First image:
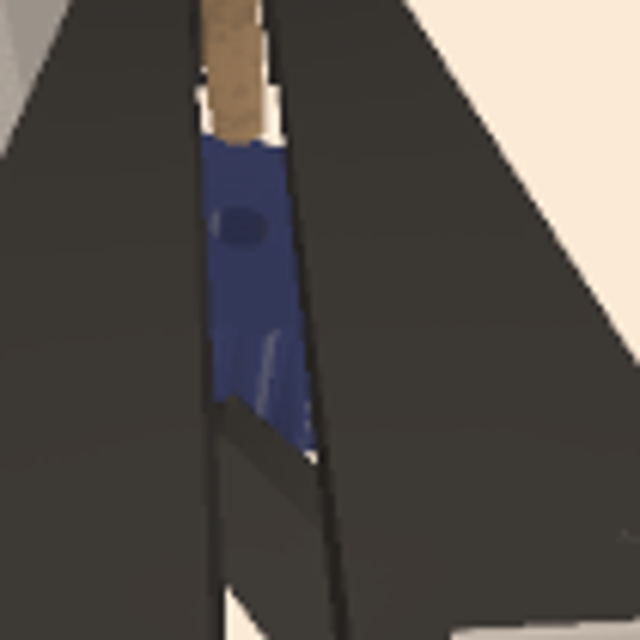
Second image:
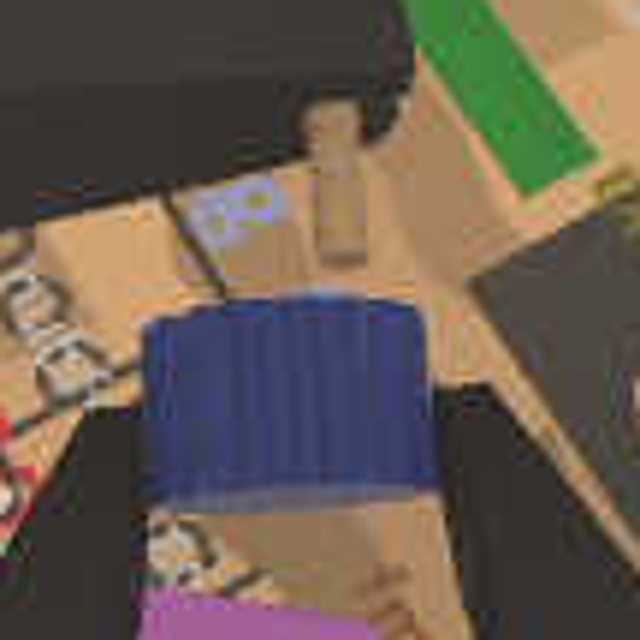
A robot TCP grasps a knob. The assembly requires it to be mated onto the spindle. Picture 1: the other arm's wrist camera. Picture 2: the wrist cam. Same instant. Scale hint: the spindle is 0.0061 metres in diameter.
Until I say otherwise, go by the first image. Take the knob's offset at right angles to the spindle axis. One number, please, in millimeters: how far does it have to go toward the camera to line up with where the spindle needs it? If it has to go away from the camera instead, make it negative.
-7.6 mm

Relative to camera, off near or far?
Near

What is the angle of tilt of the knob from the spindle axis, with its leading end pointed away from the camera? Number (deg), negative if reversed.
-2

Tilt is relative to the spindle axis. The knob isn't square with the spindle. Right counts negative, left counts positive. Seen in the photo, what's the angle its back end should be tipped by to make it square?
-9°

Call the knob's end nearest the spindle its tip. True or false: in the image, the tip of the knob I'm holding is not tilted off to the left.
True
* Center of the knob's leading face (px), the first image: [239, 226]
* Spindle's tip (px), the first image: [238, 125]
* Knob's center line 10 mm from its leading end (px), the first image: [230, 298]
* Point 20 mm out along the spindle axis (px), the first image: [247, 270]
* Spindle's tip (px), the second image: [343, 261]
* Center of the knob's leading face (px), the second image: [281, 325]
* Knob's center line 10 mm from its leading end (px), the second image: [287, 414]
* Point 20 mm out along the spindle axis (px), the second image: [357, 431]
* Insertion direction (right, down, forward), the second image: [-0.05, -0.92, 0.39]
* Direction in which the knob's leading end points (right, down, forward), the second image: [-0.06, -0.97, 0.24]
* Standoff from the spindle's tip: 0.0075 m
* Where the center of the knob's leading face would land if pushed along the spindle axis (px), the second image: [277, 263]
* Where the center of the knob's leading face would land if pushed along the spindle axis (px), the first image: [235, 169]

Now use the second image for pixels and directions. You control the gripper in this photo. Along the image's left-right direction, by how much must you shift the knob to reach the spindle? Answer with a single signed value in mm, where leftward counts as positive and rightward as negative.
-7.5 mm
